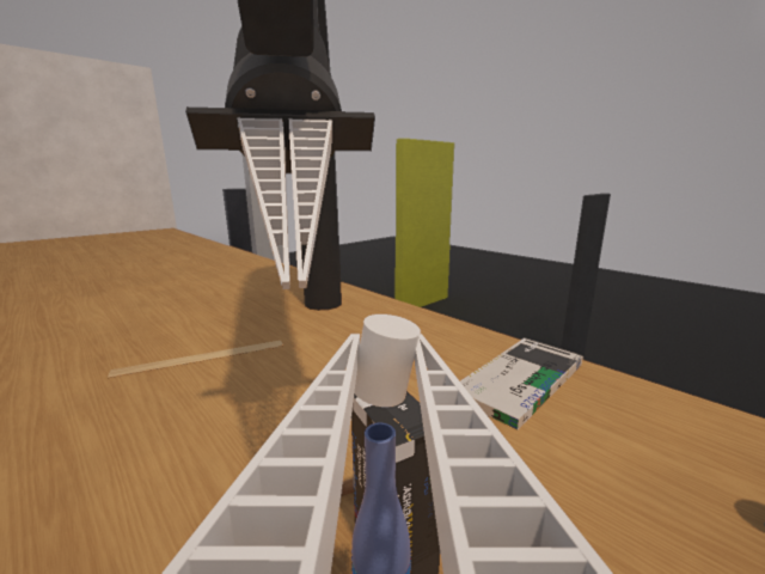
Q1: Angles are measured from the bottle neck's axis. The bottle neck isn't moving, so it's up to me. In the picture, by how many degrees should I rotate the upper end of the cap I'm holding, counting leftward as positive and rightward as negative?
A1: 11°

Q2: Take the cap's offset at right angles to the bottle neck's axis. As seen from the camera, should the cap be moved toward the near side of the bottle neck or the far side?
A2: far

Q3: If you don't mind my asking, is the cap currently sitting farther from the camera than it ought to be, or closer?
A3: closer
